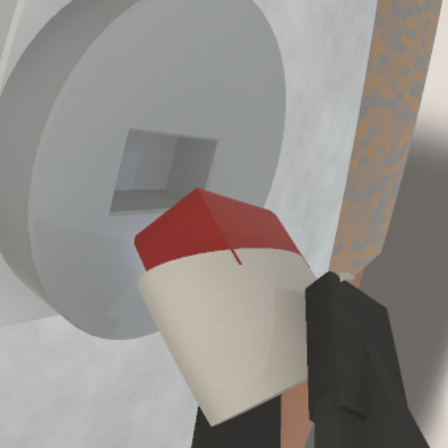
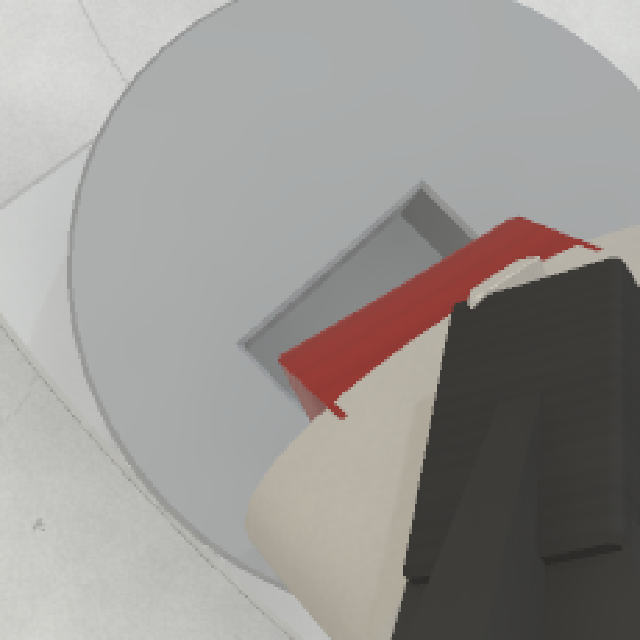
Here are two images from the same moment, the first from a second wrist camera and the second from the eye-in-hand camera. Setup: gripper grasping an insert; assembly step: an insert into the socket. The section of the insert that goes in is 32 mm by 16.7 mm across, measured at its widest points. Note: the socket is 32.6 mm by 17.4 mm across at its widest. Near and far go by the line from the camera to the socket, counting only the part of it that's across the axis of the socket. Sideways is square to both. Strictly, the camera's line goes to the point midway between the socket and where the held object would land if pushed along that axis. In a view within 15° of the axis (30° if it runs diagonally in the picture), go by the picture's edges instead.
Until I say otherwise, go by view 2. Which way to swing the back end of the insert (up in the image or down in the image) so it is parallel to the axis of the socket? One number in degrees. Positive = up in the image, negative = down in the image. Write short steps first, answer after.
Leading end at [424, 342]
10 mm back along its center line: [473, 374]
If it were straight, that would be at [447, 325]
The difference has a component of 41.7 px down in the image
At about 9.24 px/mm, that's 41.7 / 9.24 = 4.5 mm
Its back end leans asin(4.5 / 10) = 27° that way, so its leading end points up in the image
=> 27

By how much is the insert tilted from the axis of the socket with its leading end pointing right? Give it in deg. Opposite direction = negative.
-20

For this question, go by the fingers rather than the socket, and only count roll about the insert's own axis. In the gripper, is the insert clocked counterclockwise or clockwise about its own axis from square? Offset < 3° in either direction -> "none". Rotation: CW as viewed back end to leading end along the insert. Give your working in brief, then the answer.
Across its leading end, its midline runs from [310, 411] to [528, 274]
Square in the fingers, that would run from [323, 430] to [519, 256]
So it's rolled about 11° clockwise
=> Clockwise

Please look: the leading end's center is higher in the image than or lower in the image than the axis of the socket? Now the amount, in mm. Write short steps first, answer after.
Leading end at [424, 342], socket at [384, 312]
Gap along the axis ≈ 15.3 mm
Pushed straight in, it lands at [394, 363]
Its miss has a component of 49.1 px down in the image
Scale that way ≈ 7.59 px/mm
Offset = 49.1 / 7.59 = 6.5 mm
=> Lower, 6.5 mm

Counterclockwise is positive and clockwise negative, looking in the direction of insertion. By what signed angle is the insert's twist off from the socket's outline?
-11°

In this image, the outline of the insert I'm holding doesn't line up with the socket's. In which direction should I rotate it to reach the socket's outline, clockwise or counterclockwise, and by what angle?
Counterclockwise, 11°.

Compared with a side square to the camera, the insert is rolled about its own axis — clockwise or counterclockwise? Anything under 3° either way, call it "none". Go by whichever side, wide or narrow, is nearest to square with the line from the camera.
Clockwise
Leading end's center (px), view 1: [209, 222]
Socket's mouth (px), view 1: [171, 174]
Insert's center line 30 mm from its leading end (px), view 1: [284, 350]
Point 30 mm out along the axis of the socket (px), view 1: [286, 220]
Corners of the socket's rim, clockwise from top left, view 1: [130, 131], [219, 141], [202, 206], [111, 213]
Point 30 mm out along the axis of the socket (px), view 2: [447, 252]
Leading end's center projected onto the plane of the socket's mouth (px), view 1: [154, 197]
